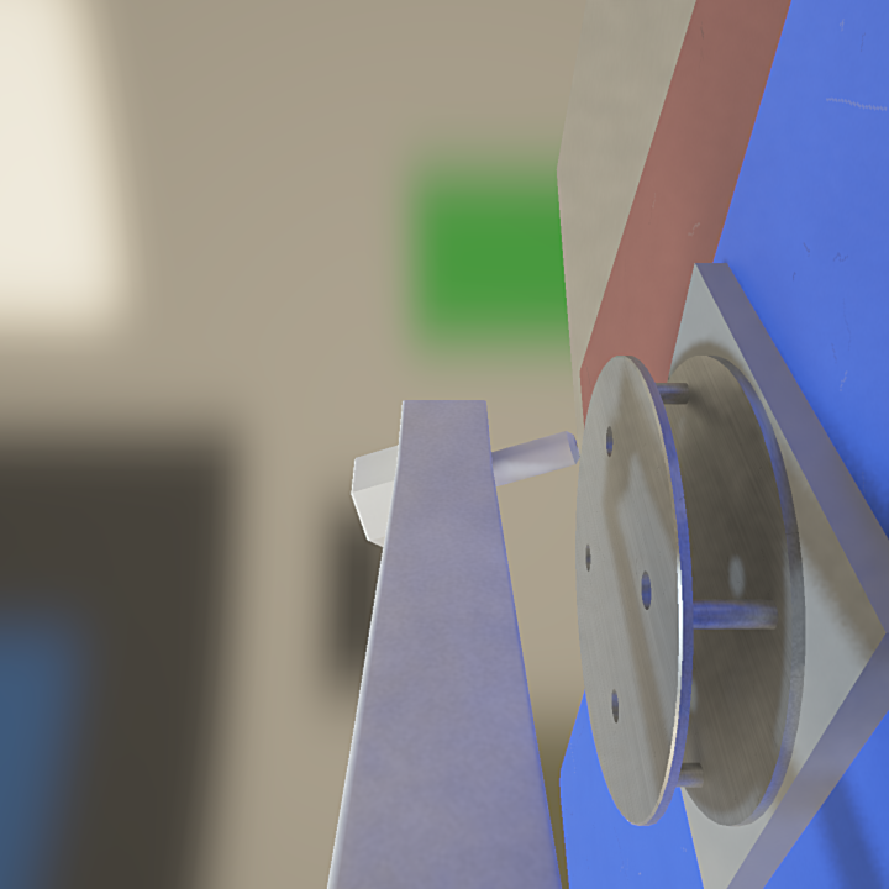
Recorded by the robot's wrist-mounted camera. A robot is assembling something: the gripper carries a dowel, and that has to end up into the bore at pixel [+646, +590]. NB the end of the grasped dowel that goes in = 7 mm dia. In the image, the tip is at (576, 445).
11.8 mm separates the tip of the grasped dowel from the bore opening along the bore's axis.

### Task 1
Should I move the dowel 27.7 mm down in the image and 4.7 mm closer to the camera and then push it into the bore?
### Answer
No. Swing the dowel's rear end 15° up in the image and 14° closer to the camera, pivoting on its tip. Then make that move, and guide it straight in.
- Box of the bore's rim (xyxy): [641, 570, 651, 610]
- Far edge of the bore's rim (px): (641, 588)
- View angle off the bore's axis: 76°
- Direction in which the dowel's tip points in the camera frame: [0.94, -0.28, -0.21]
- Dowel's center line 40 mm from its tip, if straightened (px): (374, 445)
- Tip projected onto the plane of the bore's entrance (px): (636, 446)
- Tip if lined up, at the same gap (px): (583, 590)
